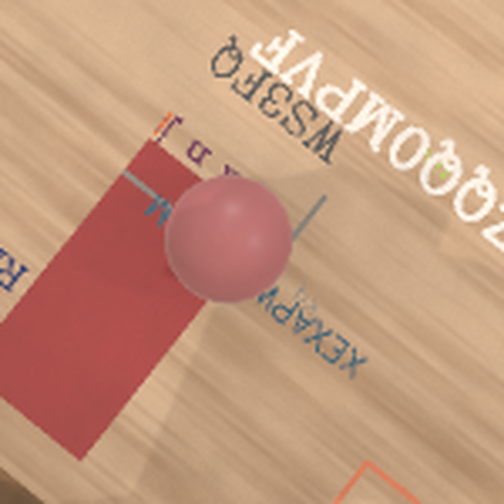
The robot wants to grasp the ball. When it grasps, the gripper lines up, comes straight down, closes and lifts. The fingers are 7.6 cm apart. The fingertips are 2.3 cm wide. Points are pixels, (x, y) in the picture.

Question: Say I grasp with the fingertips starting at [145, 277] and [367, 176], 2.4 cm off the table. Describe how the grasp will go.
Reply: It's held firmly, and lifts cleanly.
